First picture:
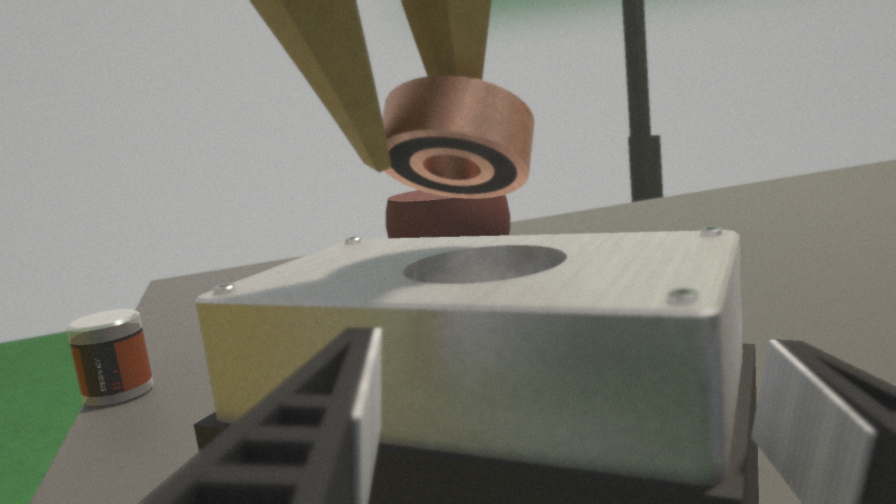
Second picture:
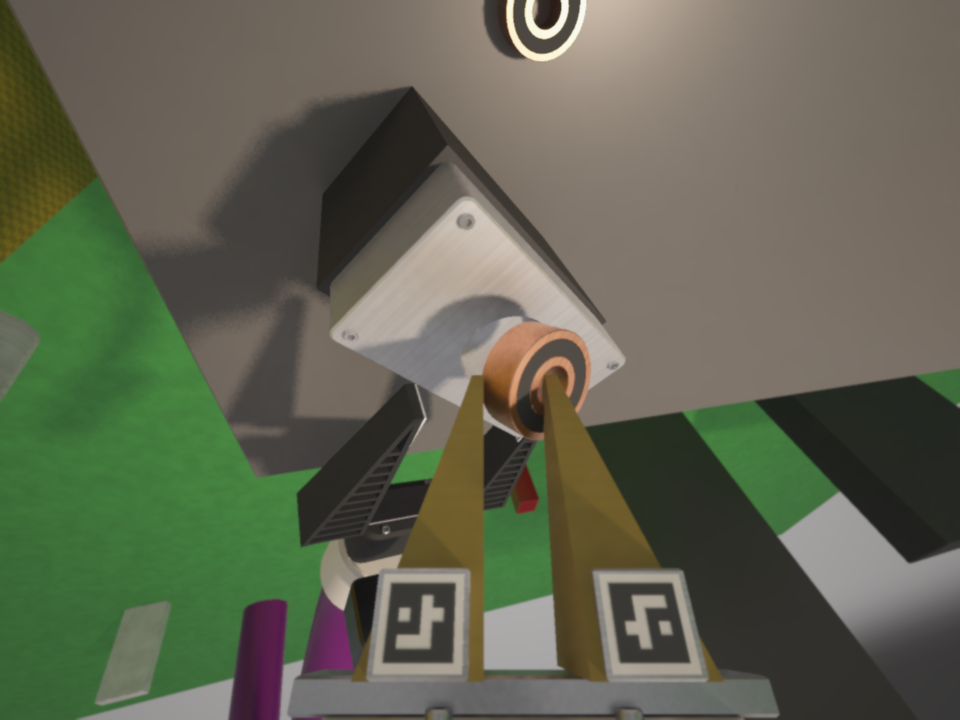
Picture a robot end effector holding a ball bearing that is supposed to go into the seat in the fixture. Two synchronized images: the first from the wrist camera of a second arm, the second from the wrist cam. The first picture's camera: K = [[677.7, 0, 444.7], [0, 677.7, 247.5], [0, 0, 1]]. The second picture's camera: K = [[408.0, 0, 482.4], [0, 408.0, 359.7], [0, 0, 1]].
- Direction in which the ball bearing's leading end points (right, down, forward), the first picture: [-0.13, 0.94, -0.31]
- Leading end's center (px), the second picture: (524, 374)
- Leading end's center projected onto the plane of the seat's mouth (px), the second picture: (506, 334)
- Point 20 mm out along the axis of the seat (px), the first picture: (474, 168)
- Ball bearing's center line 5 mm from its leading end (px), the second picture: (535, 379)
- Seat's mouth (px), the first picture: (484, 262)
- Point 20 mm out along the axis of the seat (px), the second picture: (524, 394)
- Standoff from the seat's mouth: 20.0 mm

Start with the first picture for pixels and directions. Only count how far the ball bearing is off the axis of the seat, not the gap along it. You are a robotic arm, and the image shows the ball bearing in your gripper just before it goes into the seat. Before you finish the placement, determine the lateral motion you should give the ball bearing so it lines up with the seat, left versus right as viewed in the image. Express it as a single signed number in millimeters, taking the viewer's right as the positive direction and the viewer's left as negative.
+4.8 mm
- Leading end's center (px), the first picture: (451, 167)

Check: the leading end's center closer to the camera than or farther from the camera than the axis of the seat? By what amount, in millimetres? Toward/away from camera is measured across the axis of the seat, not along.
Farther, 8.7 mm

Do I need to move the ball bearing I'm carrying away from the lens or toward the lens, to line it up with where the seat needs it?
I need to move it toward the lens.
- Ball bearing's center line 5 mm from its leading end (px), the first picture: (454, 147)
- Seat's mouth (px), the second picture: (506, 354)

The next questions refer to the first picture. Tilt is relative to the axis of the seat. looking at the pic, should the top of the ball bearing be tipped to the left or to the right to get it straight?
left

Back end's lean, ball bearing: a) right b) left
a
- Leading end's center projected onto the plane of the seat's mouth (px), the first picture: (461, 256)

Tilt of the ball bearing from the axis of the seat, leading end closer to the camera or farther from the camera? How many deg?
Closer, 30 degrees

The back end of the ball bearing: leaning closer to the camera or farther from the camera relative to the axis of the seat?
Farther

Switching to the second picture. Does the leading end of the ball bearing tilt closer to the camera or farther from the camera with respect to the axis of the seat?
Farther
